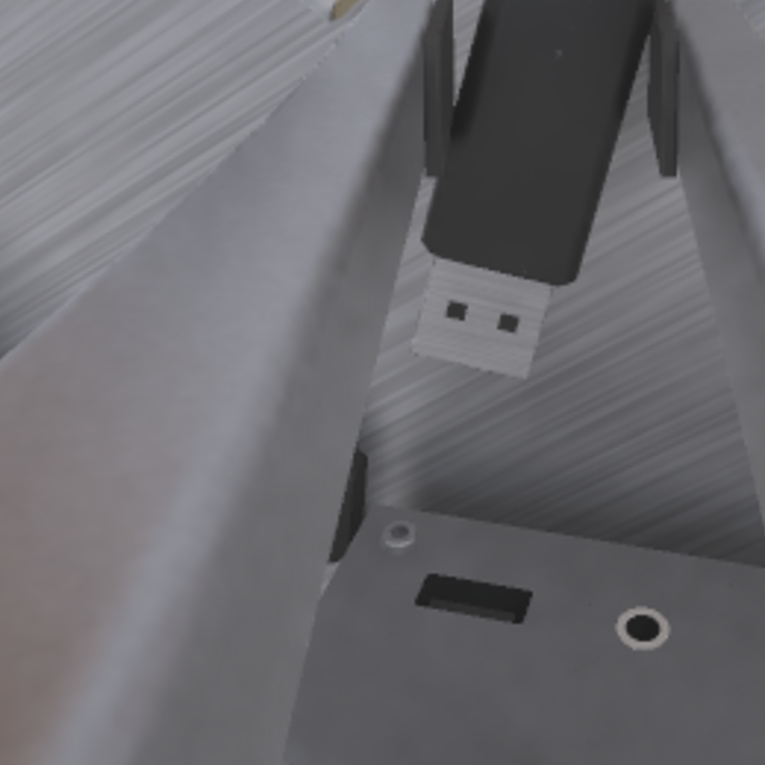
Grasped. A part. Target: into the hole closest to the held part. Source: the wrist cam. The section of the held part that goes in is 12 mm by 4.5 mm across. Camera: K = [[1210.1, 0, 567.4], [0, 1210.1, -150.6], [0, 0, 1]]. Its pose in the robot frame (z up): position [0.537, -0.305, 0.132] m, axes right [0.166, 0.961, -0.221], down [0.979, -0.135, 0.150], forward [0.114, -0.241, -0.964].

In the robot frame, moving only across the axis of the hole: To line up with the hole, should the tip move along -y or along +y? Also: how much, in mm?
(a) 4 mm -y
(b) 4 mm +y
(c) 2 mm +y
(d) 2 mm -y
d
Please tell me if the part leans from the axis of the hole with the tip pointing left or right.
Left
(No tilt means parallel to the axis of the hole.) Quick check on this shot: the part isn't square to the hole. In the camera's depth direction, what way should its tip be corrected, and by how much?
Toward the camera, 2°
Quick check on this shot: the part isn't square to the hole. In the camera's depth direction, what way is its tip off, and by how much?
Away from the camera, 2°
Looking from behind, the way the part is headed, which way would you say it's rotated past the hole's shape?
Counterclockwise.
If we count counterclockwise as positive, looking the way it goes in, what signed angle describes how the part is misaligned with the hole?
14°
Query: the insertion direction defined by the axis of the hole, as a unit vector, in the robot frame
[0.98, -0.17, 0.00]
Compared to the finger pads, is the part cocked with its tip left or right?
Left
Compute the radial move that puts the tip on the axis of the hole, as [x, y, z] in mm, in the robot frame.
[-0.3, -1.7, -5.9]
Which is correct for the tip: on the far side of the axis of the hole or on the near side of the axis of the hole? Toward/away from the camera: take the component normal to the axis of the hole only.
Near side
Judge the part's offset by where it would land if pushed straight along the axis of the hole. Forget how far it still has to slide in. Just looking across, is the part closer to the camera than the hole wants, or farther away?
closer
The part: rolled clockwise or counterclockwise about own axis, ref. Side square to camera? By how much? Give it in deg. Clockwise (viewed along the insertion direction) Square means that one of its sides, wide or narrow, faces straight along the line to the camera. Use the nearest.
5° counterclockwise
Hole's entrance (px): (473, 598)
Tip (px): (469, 355)
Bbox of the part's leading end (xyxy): [409, 329, 527, 382]
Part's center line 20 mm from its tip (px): (519, 175)
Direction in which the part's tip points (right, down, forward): [-0.26, 0.95, 0.16]
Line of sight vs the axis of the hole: 49°
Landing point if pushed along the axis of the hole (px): (472, 642)
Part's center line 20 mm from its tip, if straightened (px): (468, 168)
